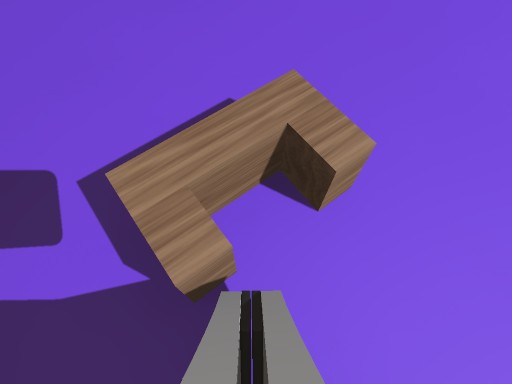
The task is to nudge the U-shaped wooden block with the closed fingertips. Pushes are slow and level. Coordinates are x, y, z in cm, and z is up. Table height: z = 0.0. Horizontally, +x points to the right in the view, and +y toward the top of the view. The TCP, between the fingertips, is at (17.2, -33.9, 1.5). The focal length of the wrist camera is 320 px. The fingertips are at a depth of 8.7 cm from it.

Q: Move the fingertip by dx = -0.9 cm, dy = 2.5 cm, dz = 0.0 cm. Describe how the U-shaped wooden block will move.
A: It slides, and turns clockwise by about 20° (seen from above).

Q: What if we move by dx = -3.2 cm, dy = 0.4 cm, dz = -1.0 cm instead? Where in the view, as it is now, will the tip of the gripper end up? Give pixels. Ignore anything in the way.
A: (146, 304)
